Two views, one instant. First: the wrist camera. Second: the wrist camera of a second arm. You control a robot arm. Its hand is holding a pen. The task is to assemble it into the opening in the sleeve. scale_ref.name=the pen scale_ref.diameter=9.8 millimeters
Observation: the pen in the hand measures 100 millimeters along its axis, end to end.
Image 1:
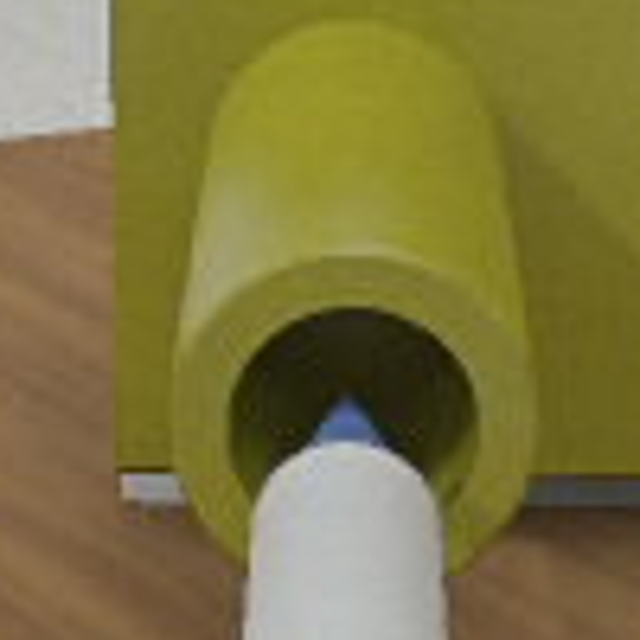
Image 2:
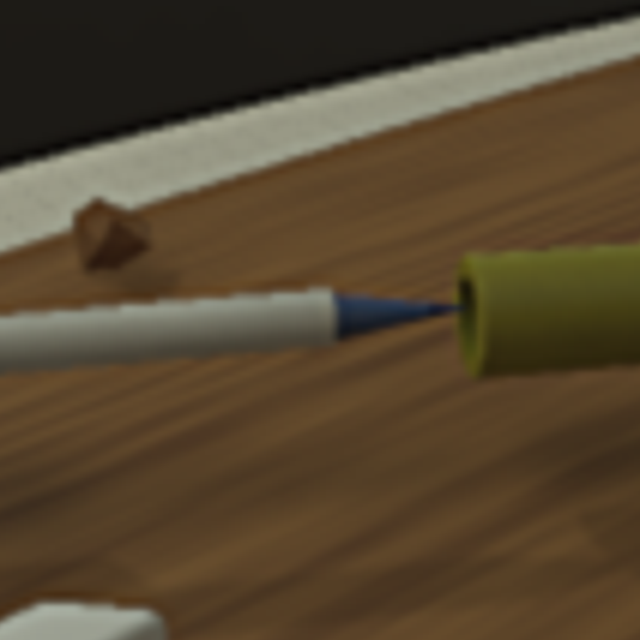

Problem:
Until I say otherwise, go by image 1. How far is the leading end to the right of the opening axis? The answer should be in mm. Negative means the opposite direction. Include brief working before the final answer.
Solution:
Leading end at [347, 406], opening at [353, 429]
Gap along the axis ≈ 1.4 mm
Pushed straight in, it lands at [347, 399]
Its miss has a component of 6.2 px to the left
Scale that way ≈ 17.11 px/mm
Offset = 6.2 / 17.11 = 0.4 mm
So: -0.4

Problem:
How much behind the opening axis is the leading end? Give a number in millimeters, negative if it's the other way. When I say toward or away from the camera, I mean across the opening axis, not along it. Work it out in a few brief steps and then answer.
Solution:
Image 1: leading end at [347, 406], opening at [353, 429]
Image 2: leading end at [460, 308], opening at [467, 318]
Let g be the gap along the axis, d the offset away from image 1's camera, and s the offset to the right in image 1
s ≈ -0.4 mm
In image 1 it looks -1.4 mm out along the axis: 0.3 g + 0.95 d = -1.4
In image 2 it looks 1.2 mm out along the axis: 0.98 g + 0.1 d - 0.19 s = 1.2
Solving: g = 1.3 mm, d = -1.9 mm
So: -1.9

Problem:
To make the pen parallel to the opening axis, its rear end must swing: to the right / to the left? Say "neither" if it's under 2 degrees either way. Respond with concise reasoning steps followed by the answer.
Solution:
Leading end at [347, 406]
30 mm back along its center line: [345, 580]
If it were straight, that would be at [346, 579]
The difference has a component of 1.0 px to the left
At about 19.84 px/mm, that's 1.0 / 19.84 = 0.1 mm
Its rear end leans asin(0.1 / 30) = 0° that way
So: neither
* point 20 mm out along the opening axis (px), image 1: [353, 541]
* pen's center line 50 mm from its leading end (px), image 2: [169, 331]
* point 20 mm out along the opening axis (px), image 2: [353, 327]
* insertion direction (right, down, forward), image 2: [0.95, -0.09, 0.31]
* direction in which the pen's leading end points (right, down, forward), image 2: [0.95, -0.09, 0.30]
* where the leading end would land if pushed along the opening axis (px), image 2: [467, 307]

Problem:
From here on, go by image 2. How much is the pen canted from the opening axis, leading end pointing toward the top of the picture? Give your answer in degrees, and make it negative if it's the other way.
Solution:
0
